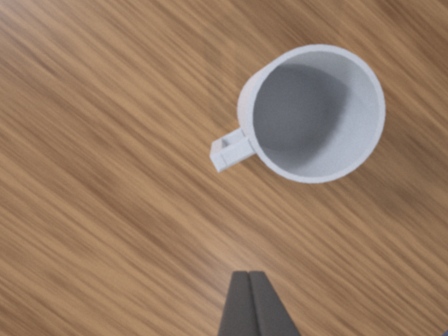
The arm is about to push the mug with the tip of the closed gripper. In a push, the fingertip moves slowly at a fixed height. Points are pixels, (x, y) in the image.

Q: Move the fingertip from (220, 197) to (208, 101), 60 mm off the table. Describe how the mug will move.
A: It slides, and turns clockwise by about 40° (seen from above).

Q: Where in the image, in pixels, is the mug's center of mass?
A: (285, 115)

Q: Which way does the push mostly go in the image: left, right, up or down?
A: up
